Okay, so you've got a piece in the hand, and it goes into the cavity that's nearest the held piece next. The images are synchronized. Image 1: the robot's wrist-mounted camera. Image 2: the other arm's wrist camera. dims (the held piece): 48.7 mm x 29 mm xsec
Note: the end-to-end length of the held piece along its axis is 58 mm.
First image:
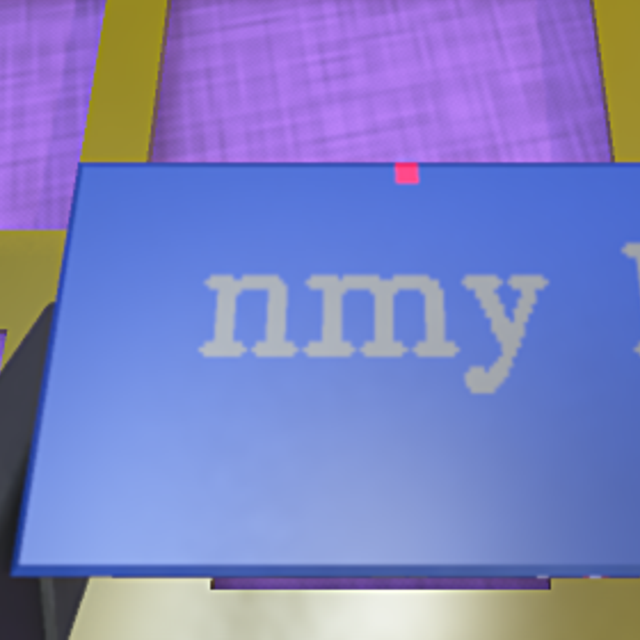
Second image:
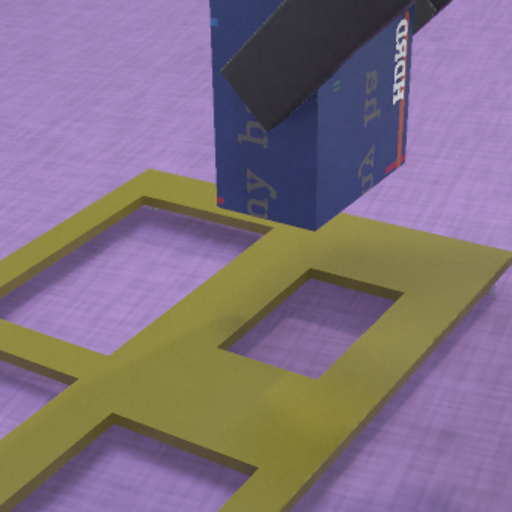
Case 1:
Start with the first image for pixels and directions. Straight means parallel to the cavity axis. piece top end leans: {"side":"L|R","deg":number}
{"side":"R","deg":2}
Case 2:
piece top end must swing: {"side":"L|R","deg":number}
{"side":"L","deg":2}
